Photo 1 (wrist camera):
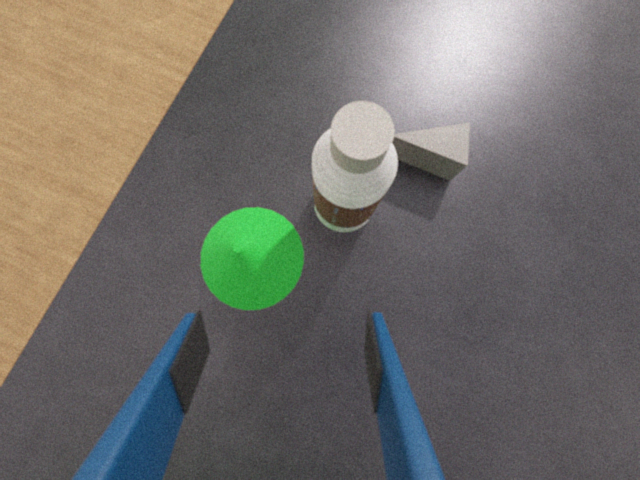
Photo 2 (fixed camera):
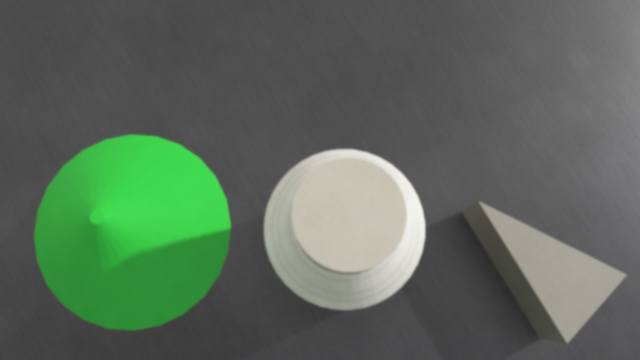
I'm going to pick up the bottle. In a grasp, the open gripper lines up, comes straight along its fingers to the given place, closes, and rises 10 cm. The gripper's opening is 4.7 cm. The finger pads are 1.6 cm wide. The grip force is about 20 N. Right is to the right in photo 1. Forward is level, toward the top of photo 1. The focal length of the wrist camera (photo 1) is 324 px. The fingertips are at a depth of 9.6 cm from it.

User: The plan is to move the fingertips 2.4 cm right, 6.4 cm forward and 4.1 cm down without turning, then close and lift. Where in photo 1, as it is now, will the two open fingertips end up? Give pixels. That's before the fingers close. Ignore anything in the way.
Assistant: (299, 176) and (402, 176)

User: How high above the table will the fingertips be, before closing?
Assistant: 10.5 cm

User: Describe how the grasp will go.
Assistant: A finger catches its edge, and pushes it aside.

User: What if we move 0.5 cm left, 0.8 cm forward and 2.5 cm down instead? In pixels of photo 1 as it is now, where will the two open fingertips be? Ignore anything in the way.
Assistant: (215, 302) and (341, 301)

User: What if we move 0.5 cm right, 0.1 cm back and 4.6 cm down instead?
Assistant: (252, 321) and (361, 321)
